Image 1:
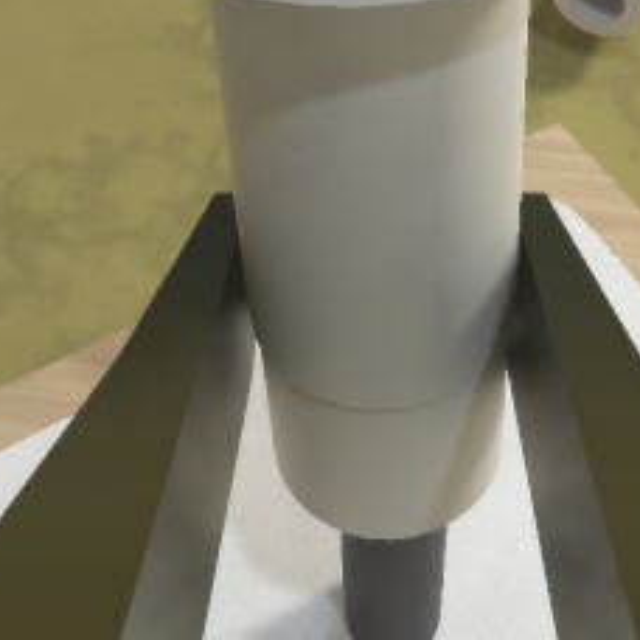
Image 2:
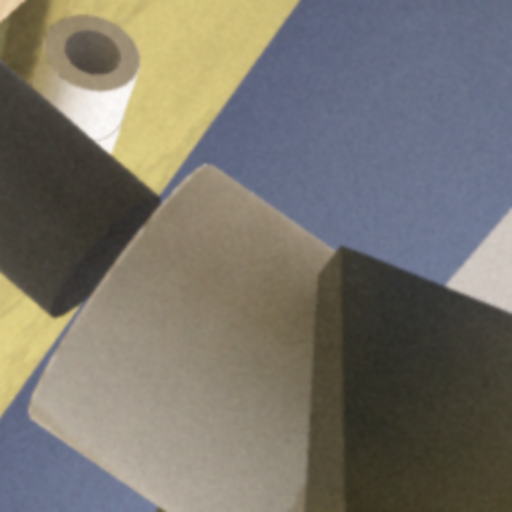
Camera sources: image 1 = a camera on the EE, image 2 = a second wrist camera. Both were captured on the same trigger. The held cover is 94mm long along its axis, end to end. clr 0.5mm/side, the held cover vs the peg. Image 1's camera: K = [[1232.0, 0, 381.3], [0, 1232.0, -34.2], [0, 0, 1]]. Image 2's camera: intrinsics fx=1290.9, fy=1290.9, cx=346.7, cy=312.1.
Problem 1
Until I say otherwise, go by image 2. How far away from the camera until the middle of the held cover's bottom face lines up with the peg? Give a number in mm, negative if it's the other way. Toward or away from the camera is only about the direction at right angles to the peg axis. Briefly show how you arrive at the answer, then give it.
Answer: Image 2: leading end at [120, 289], peg at [106, 257]
Image 1: leading end at [388, 432], peg at [395, 425]
Let g be the gap along the axis, d the offset away from image 2's camera, and s the offset downward in image 2
s ≈ 1.2 mm
In image 2 it looks 2.4 mm out along the axis: 0.98 g + 0.2 d = 2.4
In image 1 it looks -0.7 mm across the axis (right is positive): 0.69 d + 0.72 s = -0.7
Solving: g = 2.9 mm, d = -2.3 mm
Answer: 2.3

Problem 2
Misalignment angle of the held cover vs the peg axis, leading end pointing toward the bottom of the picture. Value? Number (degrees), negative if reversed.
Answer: 6

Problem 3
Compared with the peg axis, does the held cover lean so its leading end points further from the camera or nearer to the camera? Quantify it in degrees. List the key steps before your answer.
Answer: Leading end at [120, 289]
10 mm back along its center line: [229, 364]
If it were straight, that would be at [220, 375]
The difference has a component of 0.6 px further from the camera
At about 1.05 px/mm, that's 0.6 / 1.05 = 0.6 mm
Its rear end leans asin(0.6 / 10) = 3° that way, so its leading end points nearer to the camera
Answer: nearer, 3°
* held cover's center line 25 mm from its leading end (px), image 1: [380, 263]
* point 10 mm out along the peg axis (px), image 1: [395, 374]
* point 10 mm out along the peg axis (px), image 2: [203, 340]
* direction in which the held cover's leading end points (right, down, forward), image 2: [-0.82, -0.57, -0.03]
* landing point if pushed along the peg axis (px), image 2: [92, 264]
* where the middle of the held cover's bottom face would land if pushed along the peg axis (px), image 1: [388, 446]
